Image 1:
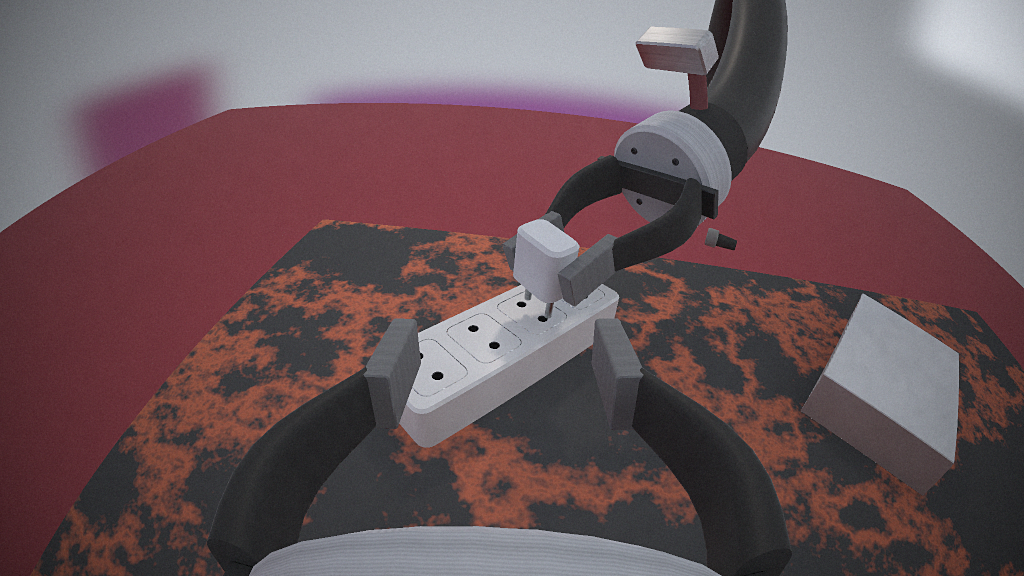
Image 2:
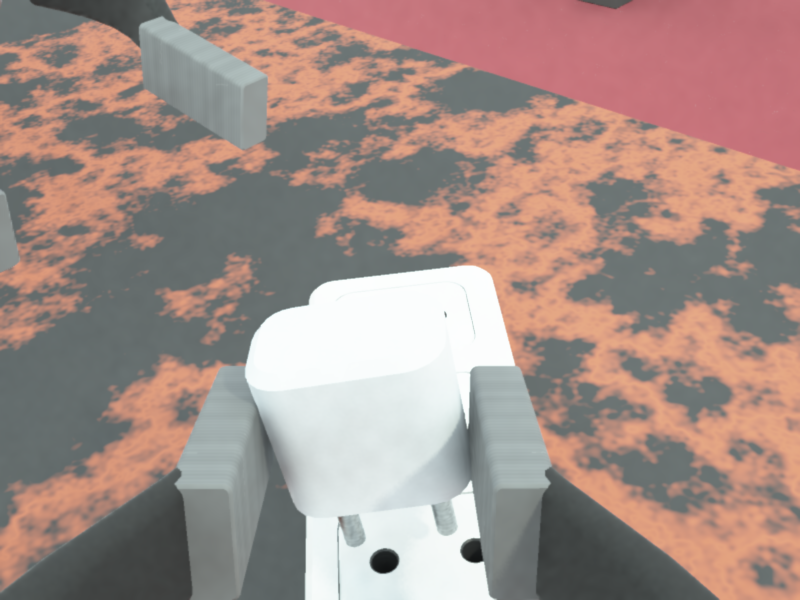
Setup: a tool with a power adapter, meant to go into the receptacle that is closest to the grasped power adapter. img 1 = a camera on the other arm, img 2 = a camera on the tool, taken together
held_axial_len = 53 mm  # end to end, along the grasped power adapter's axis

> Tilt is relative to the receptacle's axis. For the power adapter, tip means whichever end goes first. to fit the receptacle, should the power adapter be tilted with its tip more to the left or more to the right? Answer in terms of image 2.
left
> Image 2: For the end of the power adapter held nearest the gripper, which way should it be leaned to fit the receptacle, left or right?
right
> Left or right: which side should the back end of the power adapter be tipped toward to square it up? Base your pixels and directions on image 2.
Right
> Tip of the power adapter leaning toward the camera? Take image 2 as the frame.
Yes
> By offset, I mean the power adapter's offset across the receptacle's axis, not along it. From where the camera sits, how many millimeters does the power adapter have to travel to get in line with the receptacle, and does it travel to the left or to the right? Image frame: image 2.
5.2 mm, to the right
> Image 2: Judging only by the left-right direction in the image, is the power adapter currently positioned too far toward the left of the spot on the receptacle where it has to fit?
Yes
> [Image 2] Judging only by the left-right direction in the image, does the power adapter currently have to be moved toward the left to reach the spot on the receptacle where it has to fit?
No
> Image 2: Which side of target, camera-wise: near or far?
Far.
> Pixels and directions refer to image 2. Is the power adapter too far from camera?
Yes
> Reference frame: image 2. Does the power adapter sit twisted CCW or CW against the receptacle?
It sits twisted 4° CW.
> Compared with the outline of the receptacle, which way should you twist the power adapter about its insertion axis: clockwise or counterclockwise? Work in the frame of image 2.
Twist it counterclockwise.
